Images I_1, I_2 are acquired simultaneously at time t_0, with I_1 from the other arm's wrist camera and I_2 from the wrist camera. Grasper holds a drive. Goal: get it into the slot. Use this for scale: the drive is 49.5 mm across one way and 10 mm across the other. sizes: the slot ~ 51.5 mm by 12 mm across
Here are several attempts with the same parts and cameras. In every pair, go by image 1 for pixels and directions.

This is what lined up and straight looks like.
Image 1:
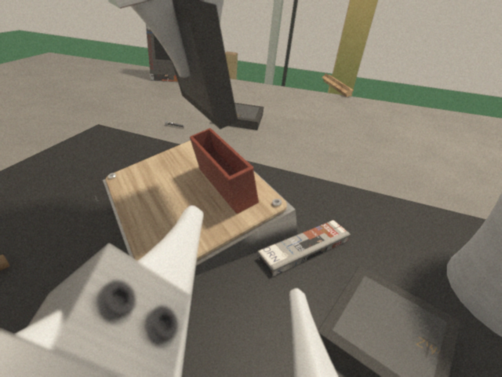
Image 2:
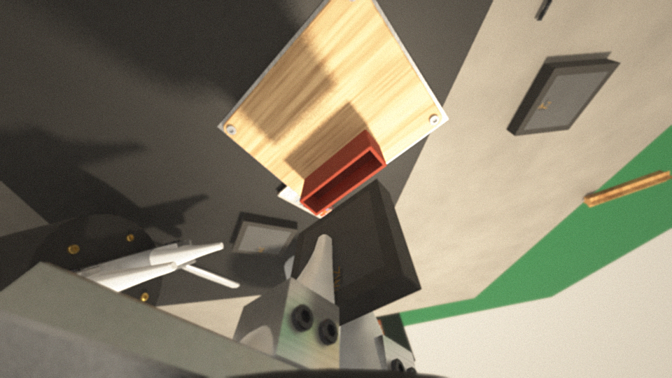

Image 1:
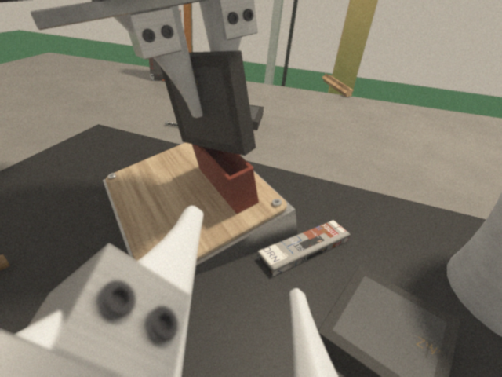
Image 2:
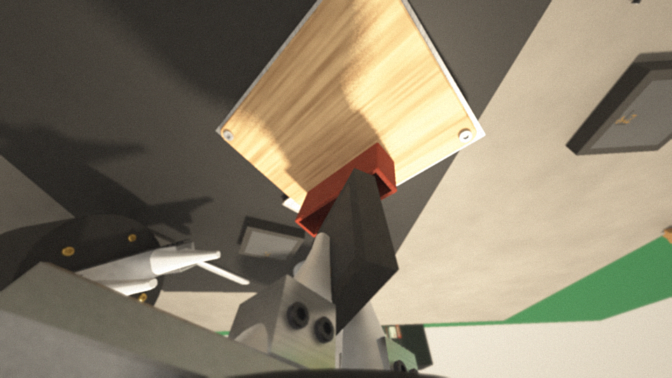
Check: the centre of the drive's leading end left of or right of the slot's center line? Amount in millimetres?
0.1 mm right
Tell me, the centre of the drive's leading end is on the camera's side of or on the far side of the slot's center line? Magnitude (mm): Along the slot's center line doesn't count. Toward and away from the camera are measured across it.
0.0 mm
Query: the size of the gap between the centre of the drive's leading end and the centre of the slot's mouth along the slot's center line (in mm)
3.7

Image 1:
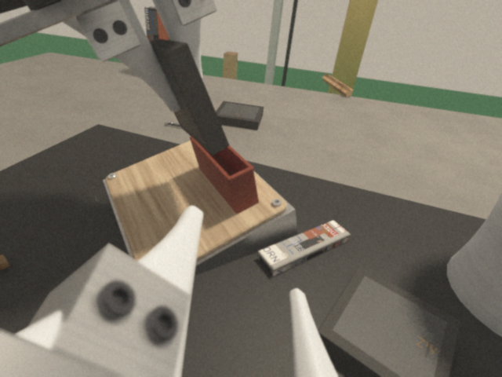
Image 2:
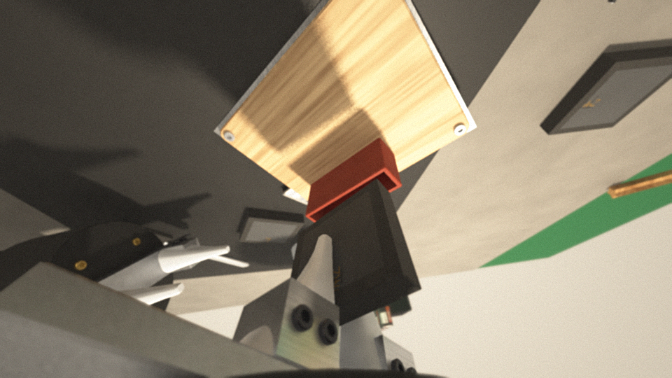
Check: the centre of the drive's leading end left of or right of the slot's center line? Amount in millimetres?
6.2 mm left
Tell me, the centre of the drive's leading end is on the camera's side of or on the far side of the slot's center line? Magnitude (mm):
2.0 mm to the camera's side
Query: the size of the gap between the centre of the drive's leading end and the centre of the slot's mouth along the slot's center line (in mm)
12.6

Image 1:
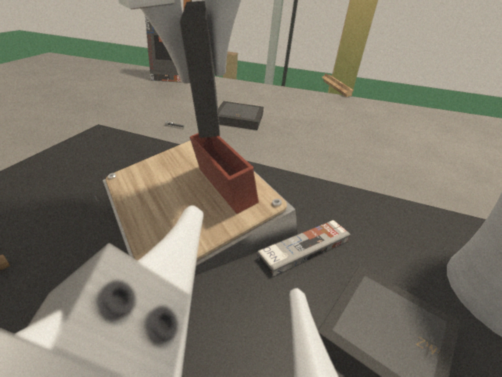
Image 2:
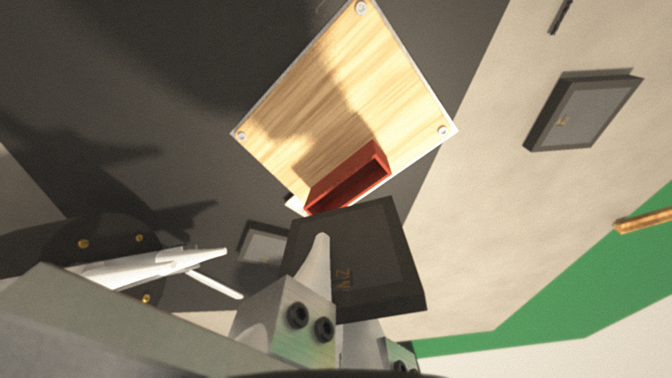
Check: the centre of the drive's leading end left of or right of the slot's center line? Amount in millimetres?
0.0 mm
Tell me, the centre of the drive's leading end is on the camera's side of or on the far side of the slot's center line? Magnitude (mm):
0.1 mm to the far side
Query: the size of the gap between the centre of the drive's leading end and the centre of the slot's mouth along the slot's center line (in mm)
23.3

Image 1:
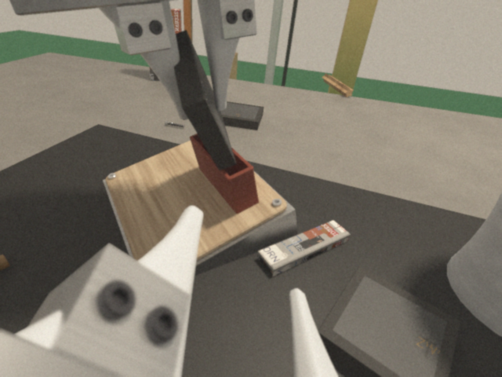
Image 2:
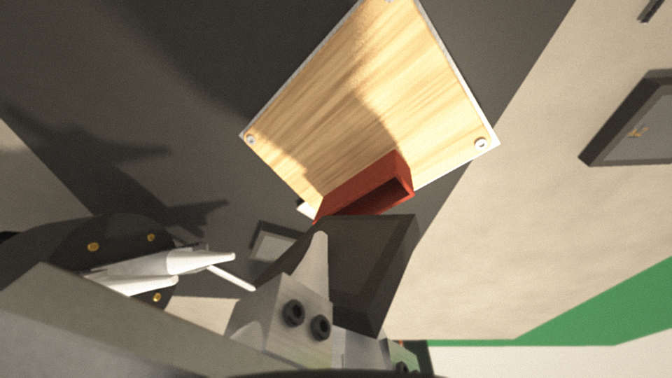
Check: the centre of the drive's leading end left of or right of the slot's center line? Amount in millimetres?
2.5 mm right
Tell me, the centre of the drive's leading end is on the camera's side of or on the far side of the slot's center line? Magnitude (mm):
3.8 mm to the far side
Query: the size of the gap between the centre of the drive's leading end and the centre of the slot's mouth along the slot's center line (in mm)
8.3

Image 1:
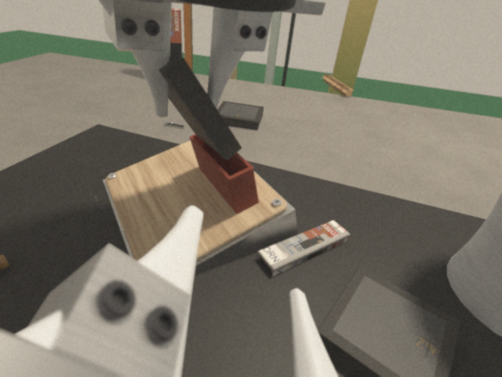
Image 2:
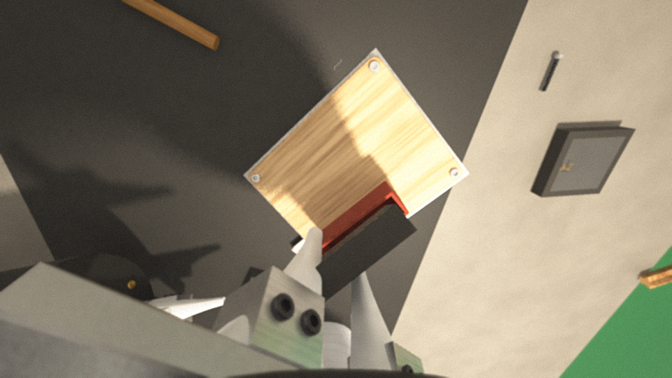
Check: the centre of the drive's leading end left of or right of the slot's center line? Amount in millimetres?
0.2 mm right
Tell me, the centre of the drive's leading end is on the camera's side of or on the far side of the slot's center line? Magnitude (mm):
3.8 mm to the camera's side
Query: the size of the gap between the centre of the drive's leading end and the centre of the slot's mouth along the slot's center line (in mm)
9.4
